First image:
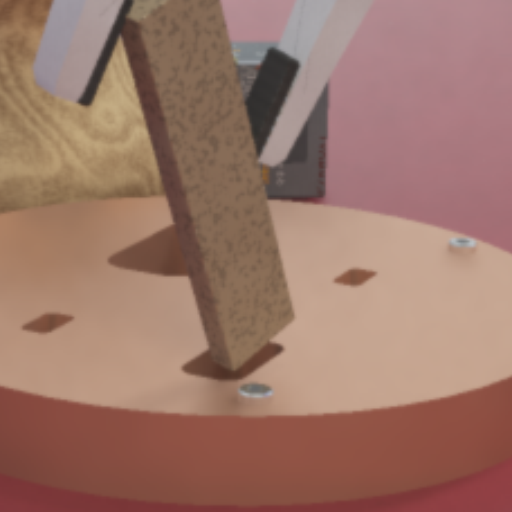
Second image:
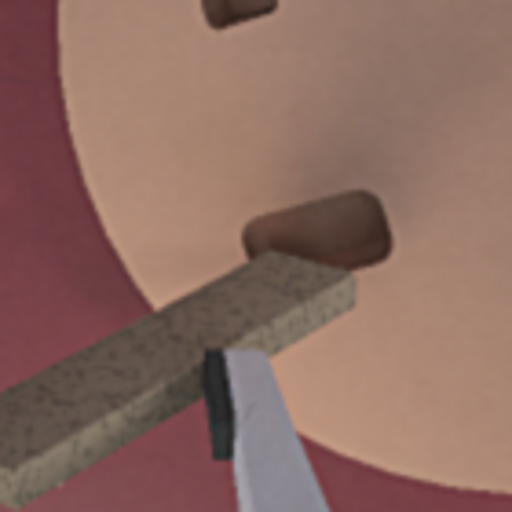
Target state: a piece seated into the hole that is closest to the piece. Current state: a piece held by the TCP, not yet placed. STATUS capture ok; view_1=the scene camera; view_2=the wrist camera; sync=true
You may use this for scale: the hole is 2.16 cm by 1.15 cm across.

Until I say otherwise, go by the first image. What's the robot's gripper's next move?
Swing the piece's back end 12° right and 22° farther from the camera, pivoting on its tip. Turn it 20° counterclockwise, as seen from its back end. Shift the piece 3.3 mm left and 2.8 mm farther from the camera. Then slide it straight in.
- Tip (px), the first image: (254, 339)
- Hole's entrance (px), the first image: (233, 358)
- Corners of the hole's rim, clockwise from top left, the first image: (173, 371), (230, 334), (291, 345), (236, 383)
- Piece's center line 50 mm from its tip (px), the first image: (187, 82)
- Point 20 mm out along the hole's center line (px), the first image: (235, 241)
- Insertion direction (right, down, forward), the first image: [-0.06, 0.88, 0.47]
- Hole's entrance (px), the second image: (316, 240)
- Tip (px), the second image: (311, 278)
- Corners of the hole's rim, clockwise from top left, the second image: (235, 222), (376, 183), (399, 259), (259, 294)
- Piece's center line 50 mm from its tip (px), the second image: (65, 416)
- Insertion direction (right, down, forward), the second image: [0.33, -0.35, 0.88]
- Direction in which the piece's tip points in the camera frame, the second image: [0.68, -0.37, 0.63]
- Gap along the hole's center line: 4.4 mm
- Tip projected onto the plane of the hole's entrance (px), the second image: (317, 269)
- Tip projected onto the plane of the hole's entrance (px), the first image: (253, 364)
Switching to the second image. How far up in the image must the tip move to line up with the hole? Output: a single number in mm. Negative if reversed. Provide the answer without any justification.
+4.3
